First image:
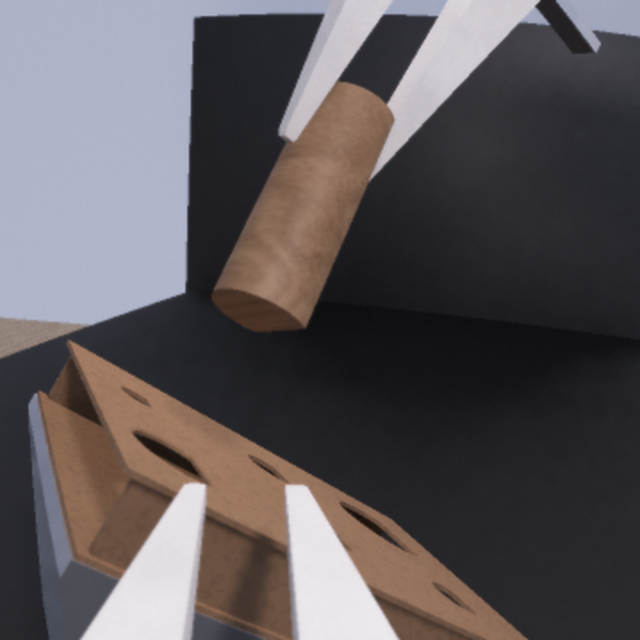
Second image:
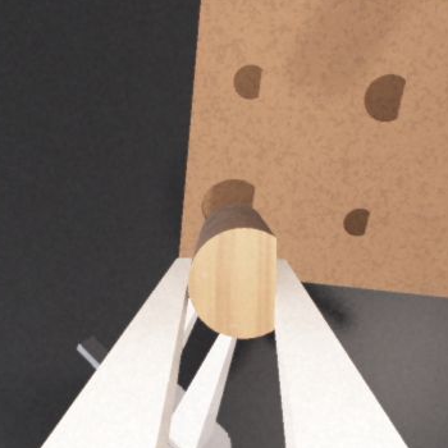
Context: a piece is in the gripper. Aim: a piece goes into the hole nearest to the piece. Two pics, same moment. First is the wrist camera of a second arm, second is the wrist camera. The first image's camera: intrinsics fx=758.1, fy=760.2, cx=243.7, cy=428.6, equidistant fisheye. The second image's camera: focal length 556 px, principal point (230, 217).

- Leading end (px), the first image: (258, 315)
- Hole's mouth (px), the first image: (178, 457)
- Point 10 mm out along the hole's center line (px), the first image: (198, 425)
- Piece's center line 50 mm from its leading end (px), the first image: (325, 169)
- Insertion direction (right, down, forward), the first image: [-0.53, 0.84, 0.11]
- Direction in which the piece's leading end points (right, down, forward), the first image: [-0.40, 0.90, -0.19]
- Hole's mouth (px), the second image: (234, 208)
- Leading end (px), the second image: (235, 240)
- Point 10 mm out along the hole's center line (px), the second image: (234, 218)
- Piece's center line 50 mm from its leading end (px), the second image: (240, 266)
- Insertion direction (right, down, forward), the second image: [0.02, -0.42, 0.91]
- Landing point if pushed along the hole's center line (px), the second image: (236, 196)
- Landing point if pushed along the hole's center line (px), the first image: (174, 450)
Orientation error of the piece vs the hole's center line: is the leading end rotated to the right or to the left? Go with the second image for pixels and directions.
Left
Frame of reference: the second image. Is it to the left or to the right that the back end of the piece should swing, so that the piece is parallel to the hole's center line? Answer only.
Left
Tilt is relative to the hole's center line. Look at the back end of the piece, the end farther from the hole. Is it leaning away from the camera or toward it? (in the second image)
Toward it
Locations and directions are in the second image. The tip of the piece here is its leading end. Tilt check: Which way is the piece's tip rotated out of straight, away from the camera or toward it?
The tip is rotated 19° away from the camera.
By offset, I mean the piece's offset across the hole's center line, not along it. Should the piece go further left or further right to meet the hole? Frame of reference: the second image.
left
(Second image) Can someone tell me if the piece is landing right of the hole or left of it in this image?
It's landing right of it.
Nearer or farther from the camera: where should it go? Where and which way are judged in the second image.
farther
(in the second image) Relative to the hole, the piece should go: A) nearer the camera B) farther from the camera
B
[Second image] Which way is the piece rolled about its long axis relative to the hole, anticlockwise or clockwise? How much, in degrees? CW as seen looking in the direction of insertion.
Anticlockwise, 6°
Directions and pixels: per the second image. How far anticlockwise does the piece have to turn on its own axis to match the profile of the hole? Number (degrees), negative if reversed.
-6
